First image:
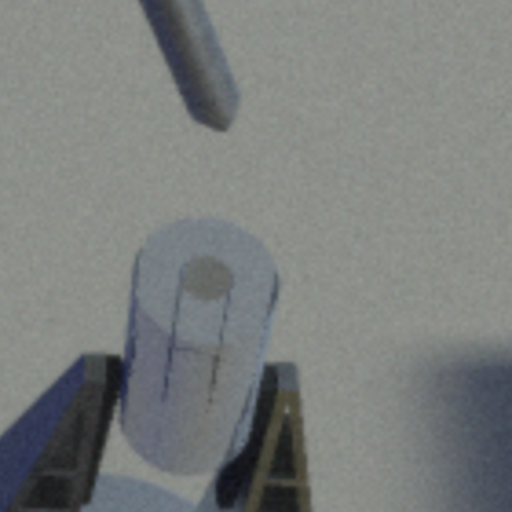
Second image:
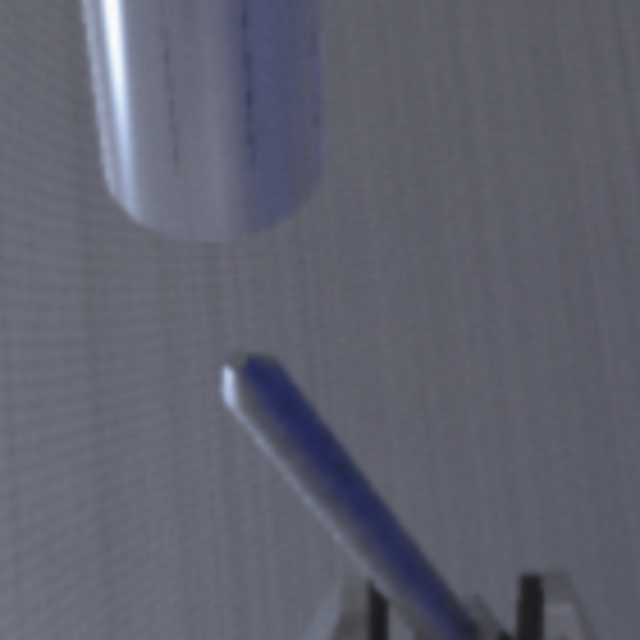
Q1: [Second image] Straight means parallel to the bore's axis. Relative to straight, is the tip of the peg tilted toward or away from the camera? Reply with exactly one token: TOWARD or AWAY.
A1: TOWARD
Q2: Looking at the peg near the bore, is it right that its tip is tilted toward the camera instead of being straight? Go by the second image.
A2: Yes
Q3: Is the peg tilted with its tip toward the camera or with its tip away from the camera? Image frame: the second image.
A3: It's tilted 3° with its tip toward the camera.
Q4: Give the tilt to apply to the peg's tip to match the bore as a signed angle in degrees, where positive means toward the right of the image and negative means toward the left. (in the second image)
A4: +22°
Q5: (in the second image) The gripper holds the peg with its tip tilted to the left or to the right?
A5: The tip is tilted to the left.
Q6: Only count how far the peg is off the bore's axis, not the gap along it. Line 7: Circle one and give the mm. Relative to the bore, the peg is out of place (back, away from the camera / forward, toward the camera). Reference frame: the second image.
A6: Back, away from the camera, 1 mm
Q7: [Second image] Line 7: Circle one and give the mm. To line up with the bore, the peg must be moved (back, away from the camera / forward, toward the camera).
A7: Forward, toward the camera, 1 mm
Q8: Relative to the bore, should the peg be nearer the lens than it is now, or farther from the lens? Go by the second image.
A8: Nearer
